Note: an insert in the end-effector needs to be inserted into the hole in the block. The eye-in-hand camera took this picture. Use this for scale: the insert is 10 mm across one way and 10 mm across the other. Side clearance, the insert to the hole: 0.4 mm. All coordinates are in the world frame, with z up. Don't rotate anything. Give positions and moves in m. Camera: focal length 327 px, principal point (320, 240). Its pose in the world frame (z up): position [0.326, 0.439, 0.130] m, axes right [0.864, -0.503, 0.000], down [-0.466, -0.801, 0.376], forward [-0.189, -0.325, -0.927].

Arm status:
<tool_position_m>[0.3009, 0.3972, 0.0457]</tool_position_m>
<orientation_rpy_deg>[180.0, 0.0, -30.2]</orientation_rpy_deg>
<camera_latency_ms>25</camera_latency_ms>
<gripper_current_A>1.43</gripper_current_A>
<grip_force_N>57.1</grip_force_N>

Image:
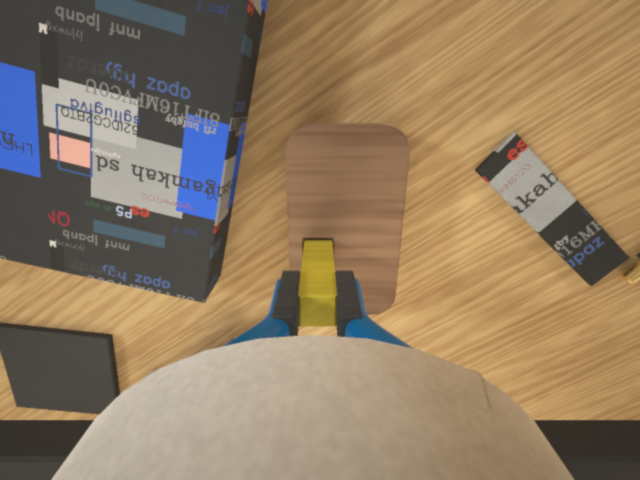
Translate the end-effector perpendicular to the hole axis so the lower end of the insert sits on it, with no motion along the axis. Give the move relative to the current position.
[0.0000, 0.0000, 0.0000]
